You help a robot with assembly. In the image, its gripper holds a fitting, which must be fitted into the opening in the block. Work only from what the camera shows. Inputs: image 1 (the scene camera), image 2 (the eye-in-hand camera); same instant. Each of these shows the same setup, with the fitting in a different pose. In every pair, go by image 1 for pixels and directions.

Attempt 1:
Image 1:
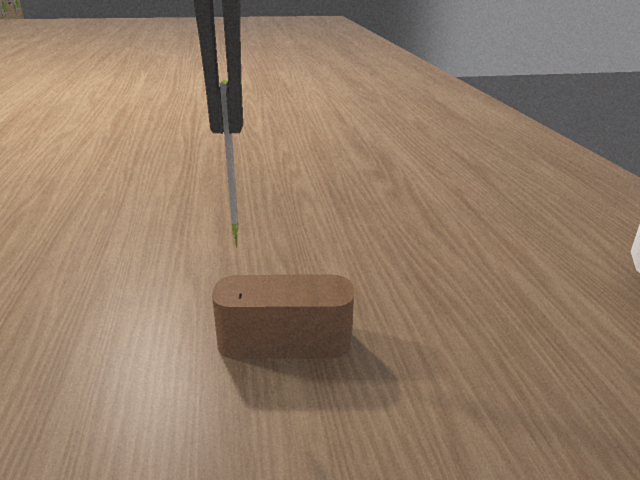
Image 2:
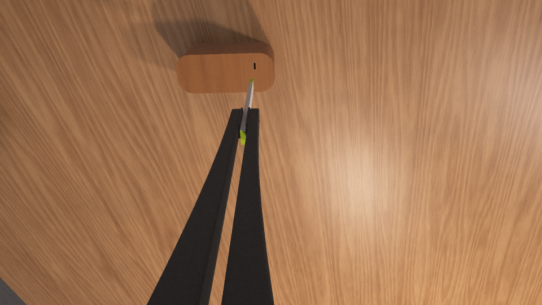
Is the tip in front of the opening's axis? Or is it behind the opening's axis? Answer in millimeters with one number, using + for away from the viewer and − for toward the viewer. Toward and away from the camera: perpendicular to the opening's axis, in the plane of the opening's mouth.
0
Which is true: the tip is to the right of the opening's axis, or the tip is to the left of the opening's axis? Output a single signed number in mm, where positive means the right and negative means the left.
0

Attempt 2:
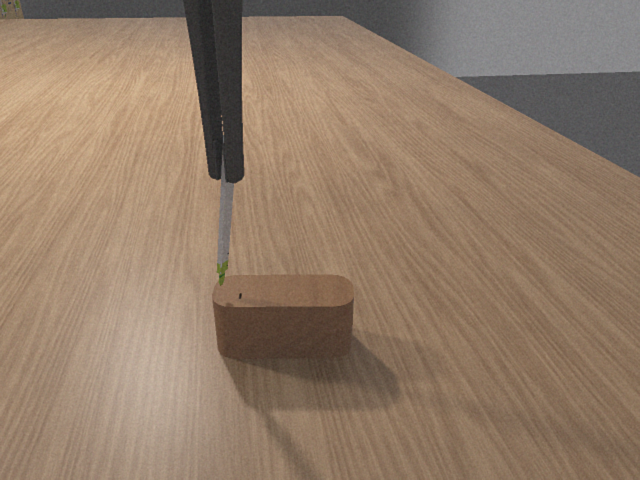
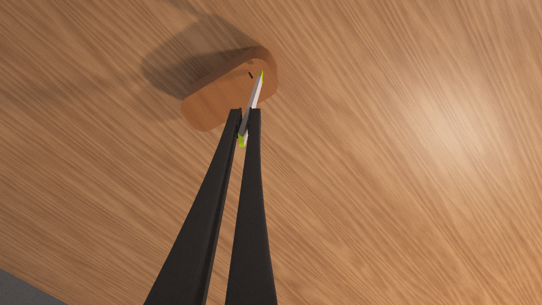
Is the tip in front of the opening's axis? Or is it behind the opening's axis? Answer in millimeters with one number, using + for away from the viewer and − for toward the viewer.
2
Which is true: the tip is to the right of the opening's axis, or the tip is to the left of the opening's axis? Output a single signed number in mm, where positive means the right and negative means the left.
-8

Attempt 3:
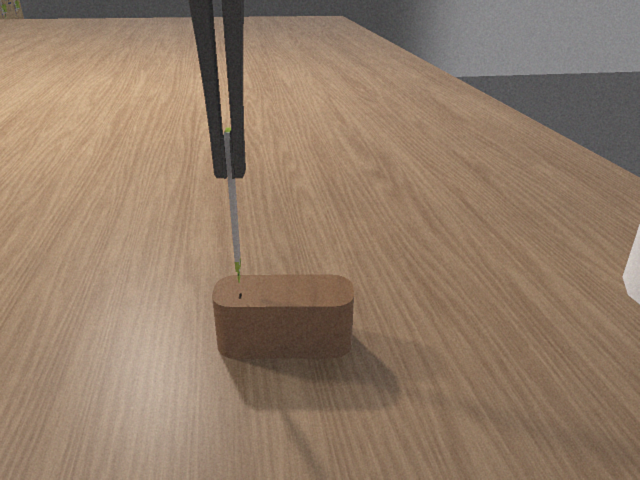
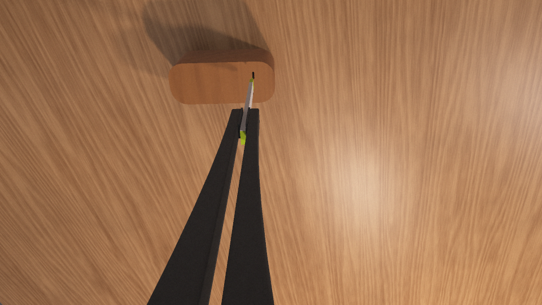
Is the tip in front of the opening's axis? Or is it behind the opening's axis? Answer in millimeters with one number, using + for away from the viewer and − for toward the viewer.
0
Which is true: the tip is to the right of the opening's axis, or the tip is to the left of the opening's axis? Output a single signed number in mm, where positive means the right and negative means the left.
0

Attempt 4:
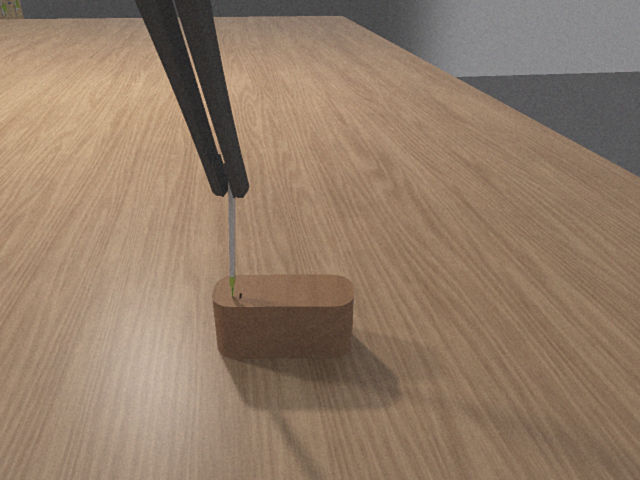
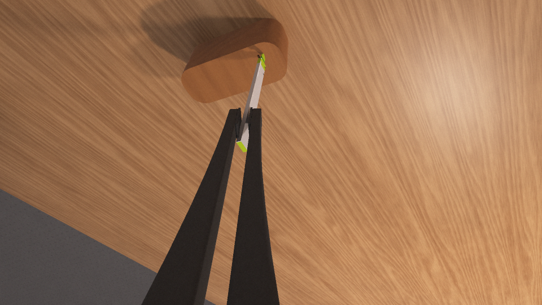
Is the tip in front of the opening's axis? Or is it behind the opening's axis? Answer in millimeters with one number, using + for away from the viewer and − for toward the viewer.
-1
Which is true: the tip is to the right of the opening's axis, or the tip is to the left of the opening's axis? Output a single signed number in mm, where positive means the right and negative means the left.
-4

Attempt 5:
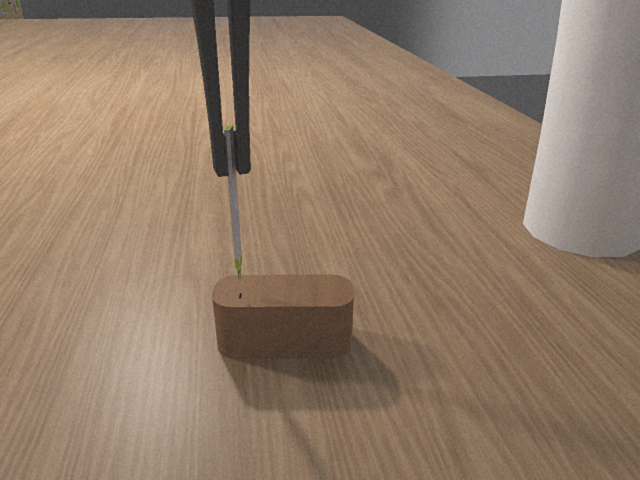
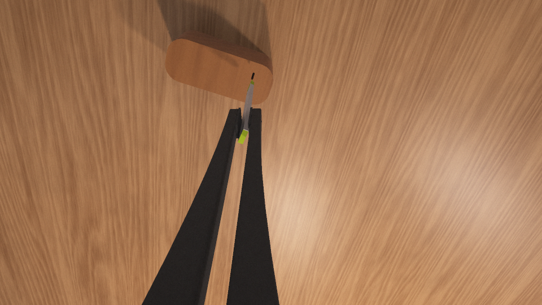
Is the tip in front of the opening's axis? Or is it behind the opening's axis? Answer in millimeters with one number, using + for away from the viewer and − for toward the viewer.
1
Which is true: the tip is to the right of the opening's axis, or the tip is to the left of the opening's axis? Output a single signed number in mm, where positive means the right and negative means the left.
0
